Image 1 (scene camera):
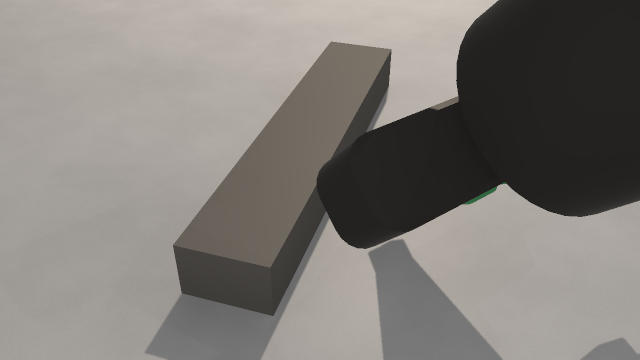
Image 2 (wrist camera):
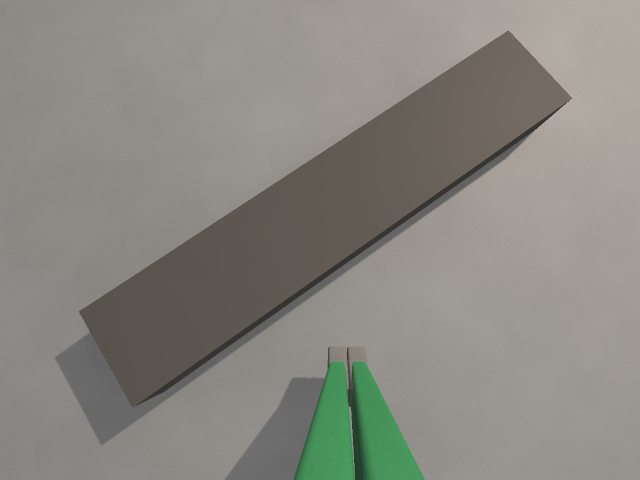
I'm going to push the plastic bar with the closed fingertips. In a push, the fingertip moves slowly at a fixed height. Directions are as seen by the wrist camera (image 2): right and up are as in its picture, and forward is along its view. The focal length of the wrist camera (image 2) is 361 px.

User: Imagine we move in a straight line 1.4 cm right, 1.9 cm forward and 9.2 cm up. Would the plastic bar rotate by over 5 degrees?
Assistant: Yes.

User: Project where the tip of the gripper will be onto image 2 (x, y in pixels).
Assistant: (375, 122)

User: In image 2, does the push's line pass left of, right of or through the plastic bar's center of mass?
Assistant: Right of it
